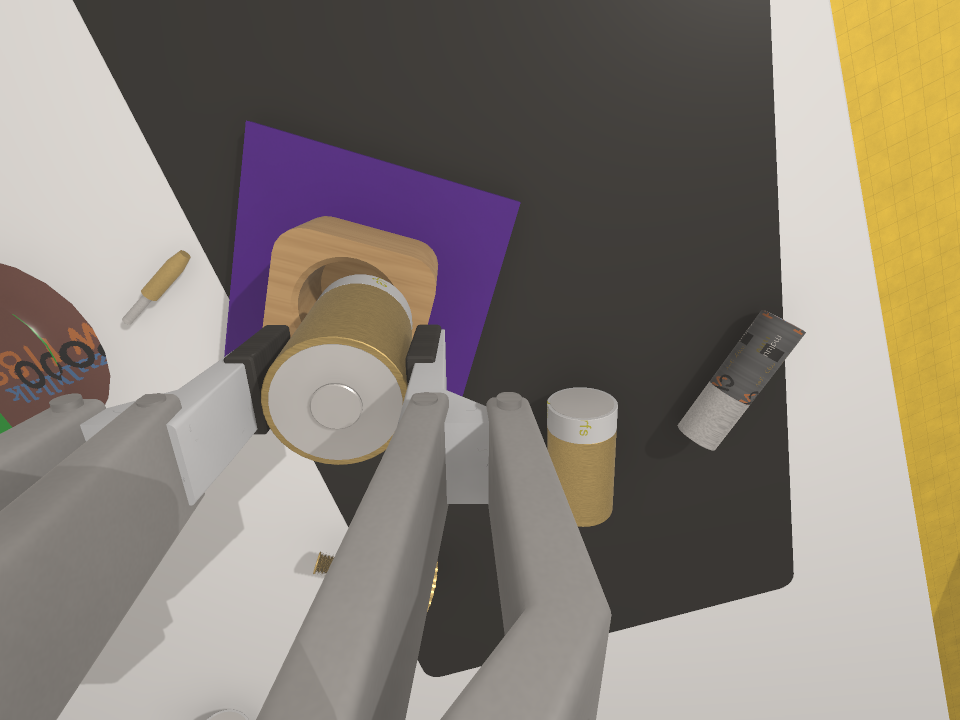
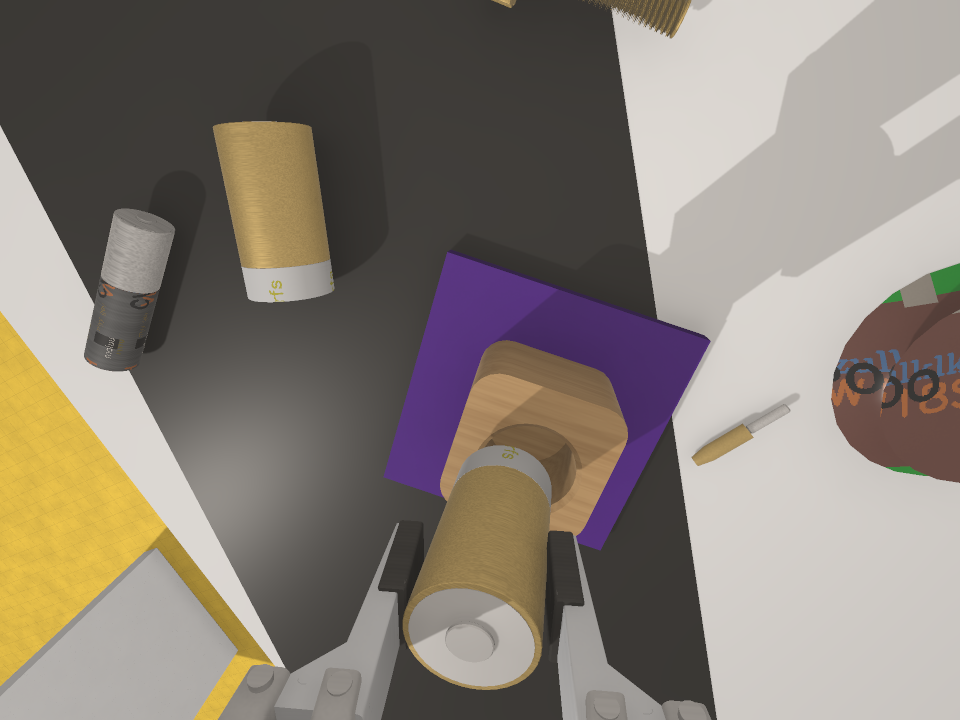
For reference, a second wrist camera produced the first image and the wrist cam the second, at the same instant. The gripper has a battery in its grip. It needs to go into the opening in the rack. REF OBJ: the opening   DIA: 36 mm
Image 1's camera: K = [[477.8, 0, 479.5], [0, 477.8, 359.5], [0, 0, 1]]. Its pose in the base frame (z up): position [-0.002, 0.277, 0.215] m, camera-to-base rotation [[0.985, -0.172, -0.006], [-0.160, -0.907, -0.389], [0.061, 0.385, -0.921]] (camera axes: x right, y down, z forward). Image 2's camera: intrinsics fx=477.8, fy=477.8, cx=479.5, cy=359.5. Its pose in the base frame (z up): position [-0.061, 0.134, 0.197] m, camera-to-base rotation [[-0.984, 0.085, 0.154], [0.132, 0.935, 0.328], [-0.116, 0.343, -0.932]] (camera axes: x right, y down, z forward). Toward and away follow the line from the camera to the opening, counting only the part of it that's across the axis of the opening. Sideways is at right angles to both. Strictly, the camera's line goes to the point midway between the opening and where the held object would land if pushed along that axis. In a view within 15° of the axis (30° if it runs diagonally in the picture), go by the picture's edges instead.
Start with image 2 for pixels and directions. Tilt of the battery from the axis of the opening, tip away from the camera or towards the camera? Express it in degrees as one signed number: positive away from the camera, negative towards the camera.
0.2

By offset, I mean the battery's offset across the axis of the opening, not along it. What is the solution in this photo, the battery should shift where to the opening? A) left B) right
B

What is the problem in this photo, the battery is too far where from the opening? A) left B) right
A
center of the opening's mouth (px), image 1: [347, 312]
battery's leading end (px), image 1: [364, 321]
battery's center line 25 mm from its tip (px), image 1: [355, 347]
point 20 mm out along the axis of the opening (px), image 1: [335, 329]
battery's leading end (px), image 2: [504, 486]
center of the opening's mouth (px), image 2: [527, 472]
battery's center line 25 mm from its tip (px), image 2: [493, 534]
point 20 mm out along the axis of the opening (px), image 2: [525, 506]
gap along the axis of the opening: 10.6 mm
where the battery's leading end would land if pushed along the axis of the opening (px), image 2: [506, 469]
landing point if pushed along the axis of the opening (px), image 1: [368, 312]
